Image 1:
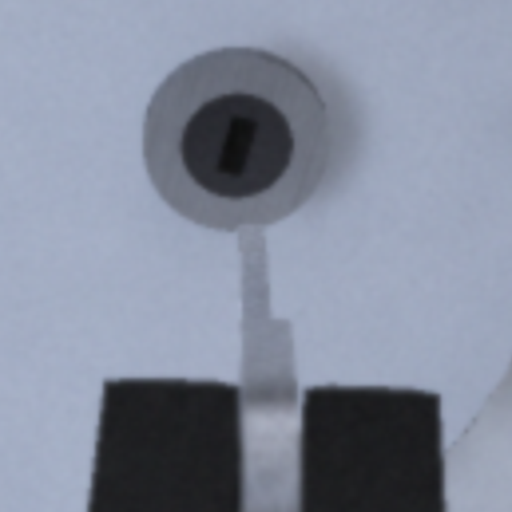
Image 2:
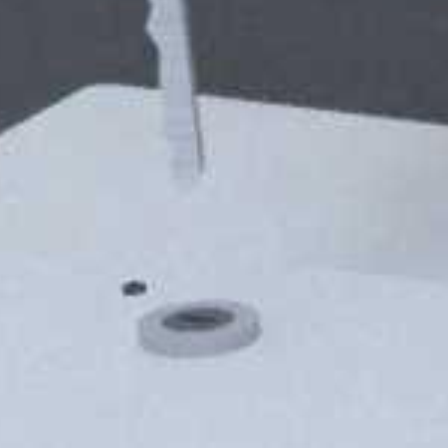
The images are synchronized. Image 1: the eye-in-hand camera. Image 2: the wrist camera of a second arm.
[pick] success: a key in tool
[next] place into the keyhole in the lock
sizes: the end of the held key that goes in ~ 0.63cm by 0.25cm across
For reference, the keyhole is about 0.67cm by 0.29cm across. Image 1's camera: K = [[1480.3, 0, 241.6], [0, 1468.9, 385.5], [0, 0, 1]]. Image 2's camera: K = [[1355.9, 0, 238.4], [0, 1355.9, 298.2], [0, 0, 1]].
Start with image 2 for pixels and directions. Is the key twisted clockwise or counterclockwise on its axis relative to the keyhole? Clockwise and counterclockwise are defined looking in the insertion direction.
Counterclockwise

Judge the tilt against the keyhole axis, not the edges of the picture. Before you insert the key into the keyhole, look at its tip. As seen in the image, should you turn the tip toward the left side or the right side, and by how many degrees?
The left side, 2 degrees

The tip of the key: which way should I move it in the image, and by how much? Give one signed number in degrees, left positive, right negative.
2°

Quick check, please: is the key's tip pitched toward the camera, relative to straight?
No

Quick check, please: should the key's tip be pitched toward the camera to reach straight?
Yes

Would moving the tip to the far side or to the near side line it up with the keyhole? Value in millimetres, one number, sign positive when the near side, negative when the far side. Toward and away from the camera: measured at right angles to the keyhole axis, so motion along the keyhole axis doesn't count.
0
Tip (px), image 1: (250, 233)
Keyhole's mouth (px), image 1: (237, 146)
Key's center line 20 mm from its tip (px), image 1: (256, 329)
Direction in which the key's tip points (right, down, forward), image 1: [-0.02, -0.50, 0.87]
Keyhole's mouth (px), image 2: (198, 319)
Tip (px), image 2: (186, 189)
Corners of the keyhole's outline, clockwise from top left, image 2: (176, 320), (186, 314), (219, 319), (209, 324)
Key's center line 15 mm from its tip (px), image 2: (175, 97)
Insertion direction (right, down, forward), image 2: [0.07, 0.95, 0.31]
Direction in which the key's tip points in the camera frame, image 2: [0.11, 0.93, 0.34]
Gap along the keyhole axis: 22 mm
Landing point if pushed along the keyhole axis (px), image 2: (197, 319)
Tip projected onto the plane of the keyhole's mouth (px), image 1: (236, 146)
